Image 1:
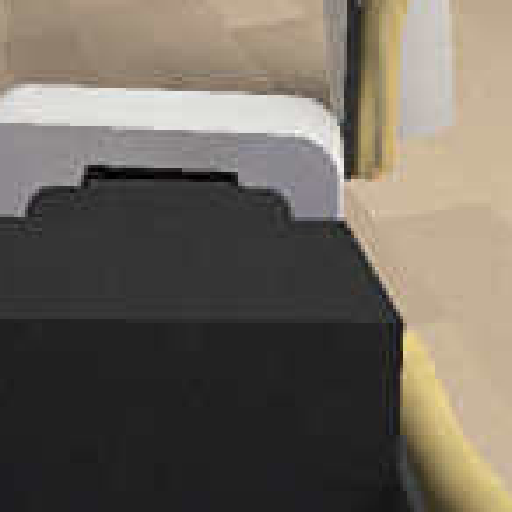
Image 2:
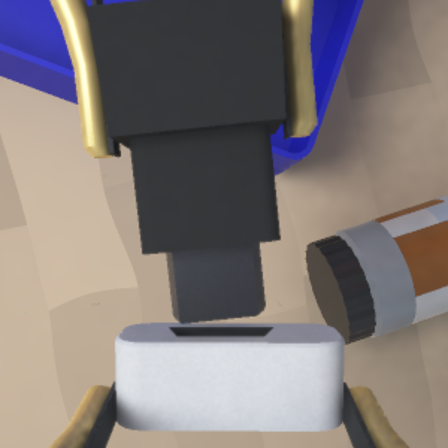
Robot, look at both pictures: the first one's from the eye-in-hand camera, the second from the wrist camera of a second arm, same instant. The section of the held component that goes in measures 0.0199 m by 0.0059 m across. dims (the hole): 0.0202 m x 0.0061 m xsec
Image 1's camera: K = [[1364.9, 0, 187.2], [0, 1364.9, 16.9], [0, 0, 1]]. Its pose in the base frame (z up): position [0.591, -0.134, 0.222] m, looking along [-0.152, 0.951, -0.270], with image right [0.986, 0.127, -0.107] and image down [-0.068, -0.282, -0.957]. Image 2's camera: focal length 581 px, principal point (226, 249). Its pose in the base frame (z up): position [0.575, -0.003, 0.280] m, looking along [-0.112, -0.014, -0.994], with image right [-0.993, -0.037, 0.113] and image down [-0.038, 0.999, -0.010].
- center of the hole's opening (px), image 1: (160, 201)
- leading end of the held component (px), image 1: (159, 204)
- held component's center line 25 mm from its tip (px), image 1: (158, 290)
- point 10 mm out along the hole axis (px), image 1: (150, 227)
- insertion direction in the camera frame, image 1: [0.09, -0.17, 0.98]
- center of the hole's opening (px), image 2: (220, 331)
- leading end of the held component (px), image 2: (219, 317)
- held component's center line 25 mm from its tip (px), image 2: (206, 197)
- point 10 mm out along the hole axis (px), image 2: (220, 284)
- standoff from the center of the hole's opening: 3.2 mm
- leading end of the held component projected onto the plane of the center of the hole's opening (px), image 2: (219, 332)
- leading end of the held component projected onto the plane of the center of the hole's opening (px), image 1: (162, 196)
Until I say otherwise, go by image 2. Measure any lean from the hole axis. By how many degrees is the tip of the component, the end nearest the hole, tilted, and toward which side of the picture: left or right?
6° to the right
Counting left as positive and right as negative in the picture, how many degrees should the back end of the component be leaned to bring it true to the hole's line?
-6°
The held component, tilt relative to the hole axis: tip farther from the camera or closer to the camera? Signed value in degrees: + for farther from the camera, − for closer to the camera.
-2
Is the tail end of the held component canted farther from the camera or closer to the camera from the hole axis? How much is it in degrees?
2° farther
